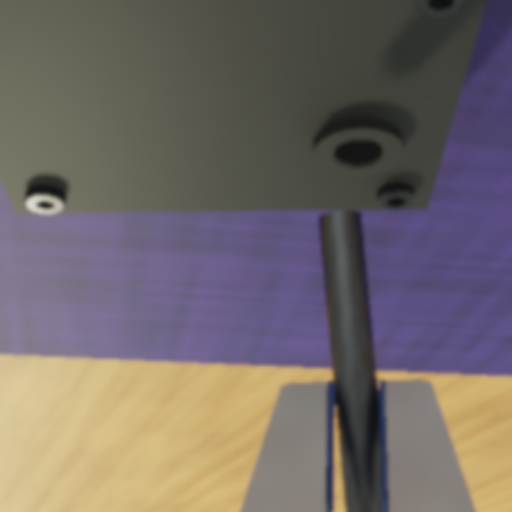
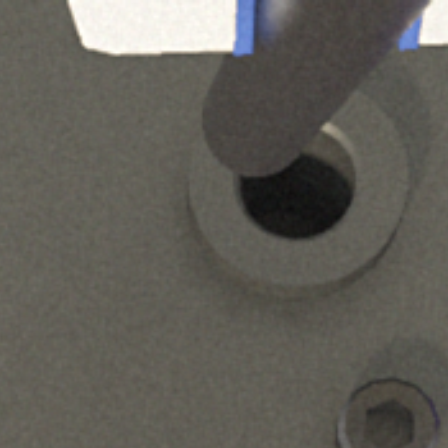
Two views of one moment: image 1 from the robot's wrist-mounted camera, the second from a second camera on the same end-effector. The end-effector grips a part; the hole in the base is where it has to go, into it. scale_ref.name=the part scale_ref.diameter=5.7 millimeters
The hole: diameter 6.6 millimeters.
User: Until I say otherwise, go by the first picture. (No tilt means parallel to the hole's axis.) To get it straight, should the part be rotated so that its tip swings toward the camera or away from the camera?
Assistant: Away from the camera
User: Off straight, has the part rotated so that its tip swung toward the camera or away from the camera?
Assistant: Toward the camera
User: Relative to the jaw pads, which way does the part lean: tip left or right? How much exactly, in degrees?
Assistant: 4° left
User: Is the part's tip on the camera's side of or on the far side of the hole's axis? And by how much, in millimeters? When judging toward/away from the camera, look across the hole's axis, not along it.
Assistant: 1.0 mm to the far side
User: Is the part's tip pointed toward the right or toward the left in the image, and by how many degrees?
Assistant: Toward the left, 2°
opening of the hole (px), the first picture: (359, 154)
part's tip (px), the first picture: (339, 215)
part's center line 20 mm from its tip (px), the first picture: (354, 368)
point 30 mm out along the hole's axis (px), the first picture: (371, 366)
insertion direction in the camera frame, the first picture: [-0.04, -0.89, 0.44]
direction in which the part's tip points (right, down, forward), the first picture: [-0.09, -0.99, 0.14]
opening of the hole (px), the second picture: (298, 179)
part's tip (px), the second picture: (256, 117)
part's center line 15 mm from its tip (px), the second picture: (295, 58)
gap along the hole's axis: 8.6 mm
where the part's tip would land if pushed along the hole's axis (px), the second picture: (244, 195)
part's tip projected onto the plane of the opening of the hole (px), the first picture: (337, 159)
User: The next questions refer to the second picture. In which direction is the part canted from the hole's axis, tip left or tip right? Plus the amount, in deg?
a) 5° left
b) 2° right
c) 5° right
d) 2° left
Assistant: a
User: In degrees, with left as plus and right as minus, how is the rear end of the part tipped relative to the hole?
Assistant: -5°
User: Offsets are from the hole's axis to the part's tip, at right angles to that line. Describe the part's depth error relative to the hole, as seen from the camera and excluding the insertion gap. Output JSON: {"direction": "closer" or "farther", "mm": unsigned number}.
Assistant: {"direction": "closer", "mm": 1.4}
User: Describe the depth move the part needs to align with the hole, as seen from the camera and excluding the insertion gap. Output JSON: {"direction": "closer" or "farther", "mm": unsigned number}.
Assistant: {"direction": "farther", "mm": 1.4}
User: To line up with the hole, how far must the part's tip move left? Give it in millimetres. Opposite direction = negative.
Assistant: -2.8
